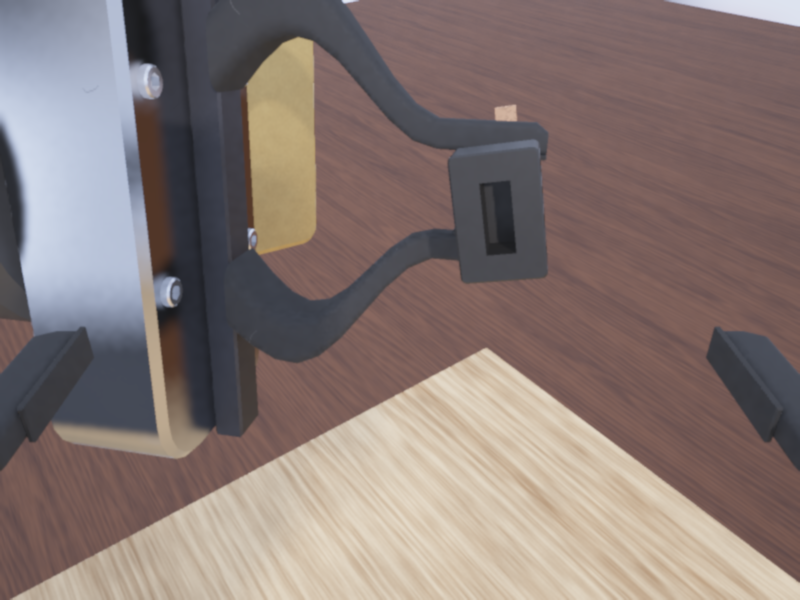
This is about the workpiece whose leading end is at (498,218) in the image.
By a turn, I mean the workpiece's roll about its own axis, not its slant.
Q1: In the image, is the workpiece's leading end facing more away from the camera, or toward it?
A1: Toward

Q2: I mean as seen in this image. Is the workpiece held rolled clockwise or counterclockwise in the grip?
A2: Counterclockwise
